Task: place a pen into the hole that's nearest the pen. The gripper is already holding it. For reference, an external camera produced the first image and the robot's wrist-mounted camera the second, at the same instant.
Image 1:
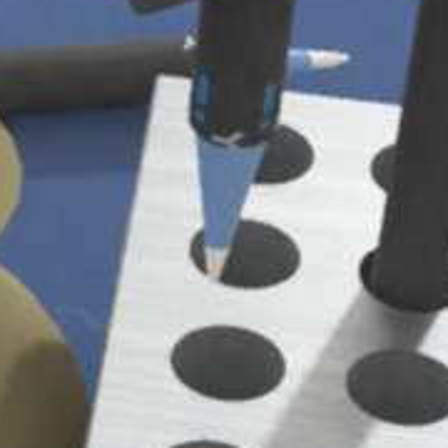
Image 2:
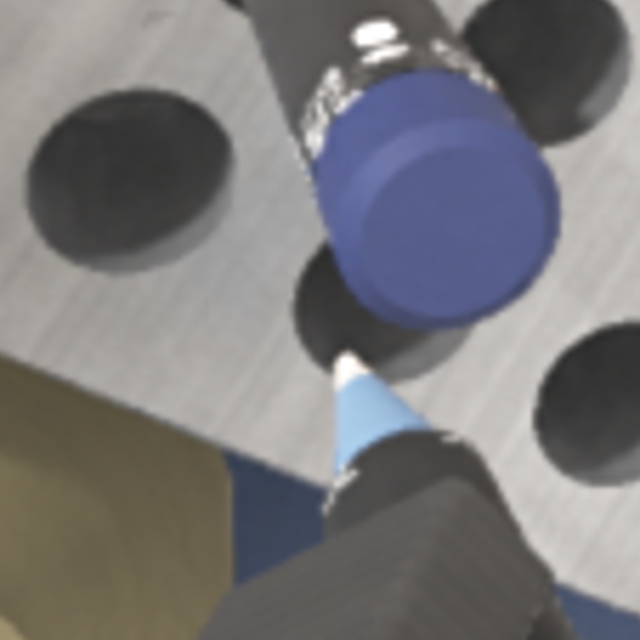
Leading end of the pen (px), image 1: (212, 280)
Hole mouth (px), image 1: (227, 362)
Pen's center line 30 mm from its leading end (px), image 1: (238, 75)
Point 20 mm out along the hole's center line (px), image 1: (246, 227)
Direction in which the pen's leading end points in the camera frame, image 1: [-0.02, 0.68, 0.73]
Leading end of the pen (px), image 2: (345, 362)
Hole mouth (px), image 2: (390, 298)
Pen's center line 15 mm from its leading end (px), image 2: (383, 446)
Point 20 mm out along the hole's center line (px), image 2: (429, 394)
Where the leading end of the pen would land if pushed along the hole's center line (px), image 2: (331, 318)
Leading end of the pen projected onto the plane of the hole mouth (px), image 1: (204, 342)

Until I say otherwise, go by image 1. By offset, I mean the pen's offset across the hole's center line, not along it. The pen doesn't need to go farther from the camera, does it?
No, it doesn't.

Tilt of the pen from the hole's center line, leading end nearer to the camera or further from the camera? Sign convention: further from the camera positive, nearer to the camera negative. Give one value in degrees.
3

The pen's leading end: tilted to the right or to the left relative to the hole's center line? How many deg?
0°

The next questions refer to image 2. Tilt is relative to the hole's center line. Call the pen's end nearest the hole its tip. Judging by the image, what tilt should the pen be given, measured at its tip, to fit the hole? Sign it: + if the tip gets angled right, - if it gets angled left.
2°

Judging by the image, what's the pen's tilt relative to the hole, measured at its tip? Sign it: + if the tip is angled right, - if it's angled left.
-2°
